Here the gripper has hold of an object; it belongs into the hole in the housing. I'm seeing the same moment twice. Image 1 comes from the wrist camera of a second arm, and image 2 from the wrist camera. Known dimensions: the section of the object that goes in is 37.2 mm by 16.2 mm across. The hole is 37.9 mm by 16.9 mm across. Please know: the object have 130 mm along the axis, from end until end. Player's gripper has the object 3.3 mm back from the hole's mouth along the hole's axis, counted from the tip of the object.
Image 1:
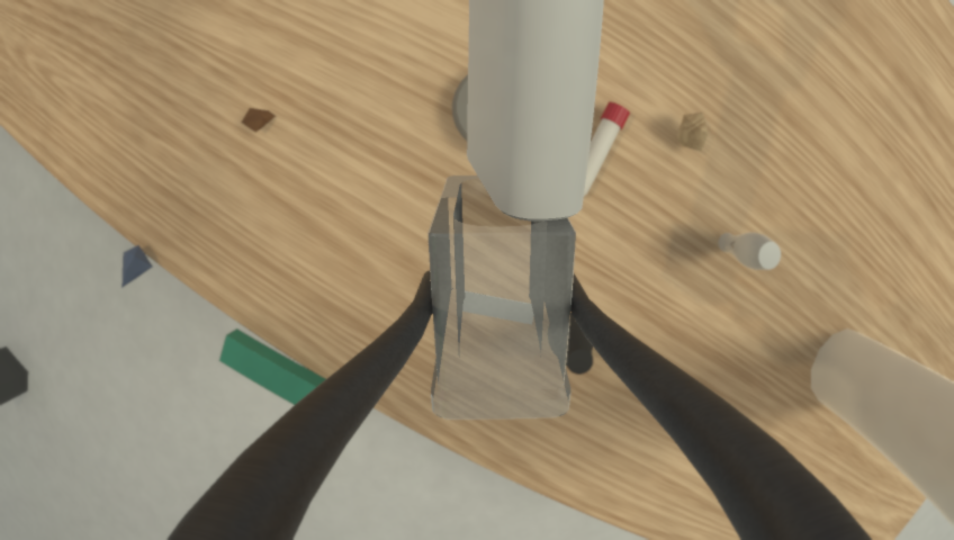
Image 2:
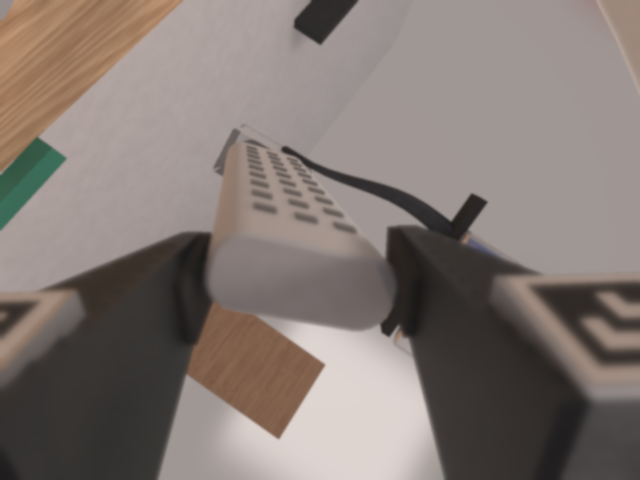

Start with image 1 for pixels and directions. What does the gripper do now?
Tilt the object's tail end 3 degrees to the left and 10 degrees away from the viewer, pivoting on its tip. Roll it 13 degrees clockwise, as seen from its tail end. Move the object 4.1 mm to the left and 0.9 mm toward the viewer. Then guide it straight in.

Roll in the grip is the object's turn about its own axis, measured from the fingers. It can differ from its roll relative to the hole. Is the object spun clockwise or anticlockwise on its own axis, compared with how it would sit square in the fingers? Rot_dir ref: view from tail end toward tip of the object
Clockwise
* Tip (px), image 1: (518, 180)
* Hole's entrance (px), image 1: (498, 197)
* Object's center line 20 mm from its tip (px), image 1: (524, 83)
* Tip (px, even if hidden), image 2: (265, 165)
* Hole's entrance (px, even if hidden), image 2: (263, 172)
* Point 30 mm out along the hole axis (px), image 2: (255, 182)
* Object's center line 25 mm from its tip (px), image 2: (268, 175)
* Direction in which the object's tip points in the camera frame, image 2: [-0.19, -0.35, 0.92]
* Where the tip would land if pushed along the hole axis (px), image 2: (265, 164)
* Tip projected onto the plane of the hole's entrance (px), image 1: (518, 196)

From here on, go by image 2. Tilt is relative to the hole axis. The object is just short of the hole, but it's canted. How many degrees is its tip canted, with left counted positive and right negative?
+10°
